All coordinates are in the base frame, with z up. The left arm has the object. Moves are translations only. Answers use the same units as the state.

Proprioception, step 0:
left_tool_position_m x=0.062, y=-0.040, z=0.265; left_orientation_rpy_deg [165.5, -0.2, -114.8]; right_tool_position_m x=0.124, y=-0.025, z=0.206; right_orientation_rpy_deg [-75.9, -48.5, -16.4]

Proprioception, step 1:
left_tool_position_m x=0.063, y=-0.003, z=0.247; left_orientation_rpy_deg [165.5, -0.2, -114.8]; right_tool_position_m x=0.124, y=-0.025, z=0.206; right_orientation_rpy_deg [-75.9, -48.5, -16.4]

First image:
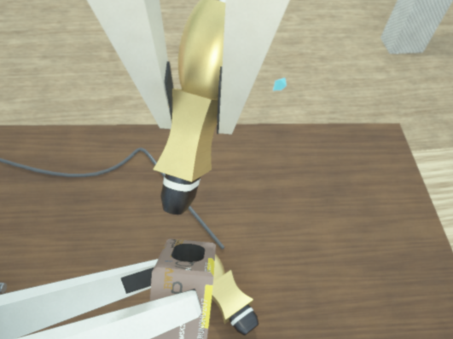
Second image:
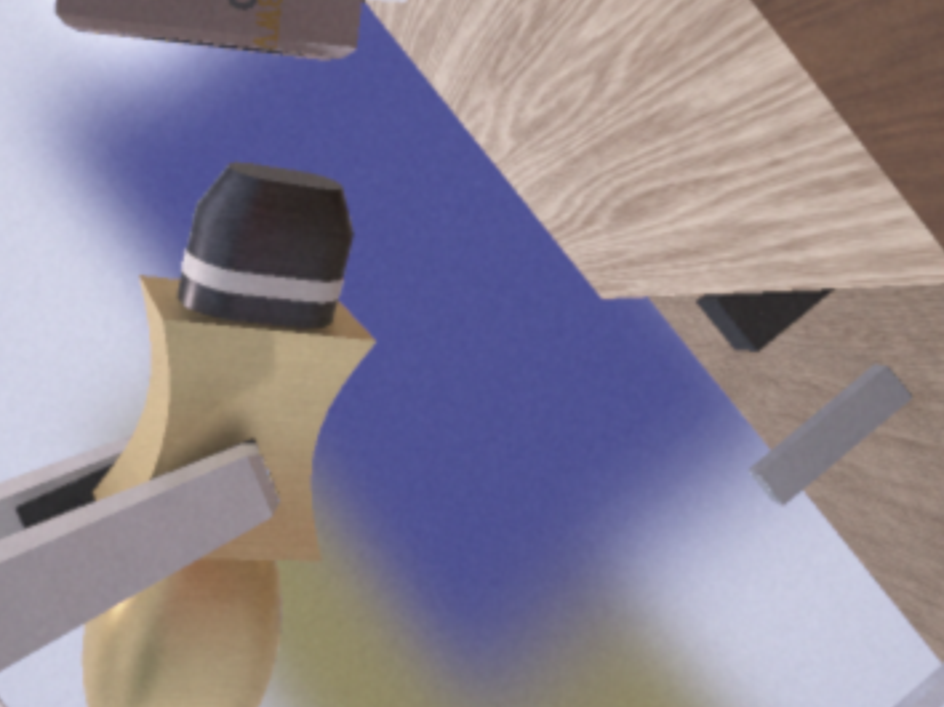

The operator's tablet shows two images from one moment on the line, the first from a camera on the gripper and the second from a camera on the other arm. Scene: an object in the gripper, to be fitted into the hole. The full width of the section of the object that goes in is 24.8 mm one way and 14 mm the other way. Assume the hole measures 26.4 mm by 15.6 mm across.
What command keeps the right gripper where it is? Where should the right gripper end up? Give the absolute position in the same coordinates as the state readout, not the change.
x=0.124, y=-0.025, z=0.206
